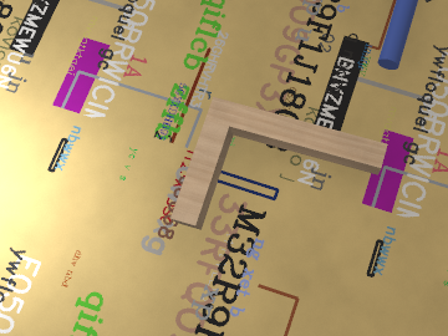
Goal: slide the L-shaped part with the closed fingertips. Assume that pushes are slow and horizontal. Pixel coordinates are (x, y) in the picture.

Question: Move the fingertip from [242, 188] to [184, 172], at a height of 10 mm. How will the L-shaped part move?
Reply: It slides, and turns clockwise by about 15° (seen from above).

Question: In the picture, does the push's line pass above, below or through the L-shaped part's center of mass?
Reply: Below it

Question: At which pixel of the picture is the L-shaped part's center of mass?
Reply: [262, 150]

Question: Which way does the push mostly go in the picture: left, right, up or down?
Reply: left
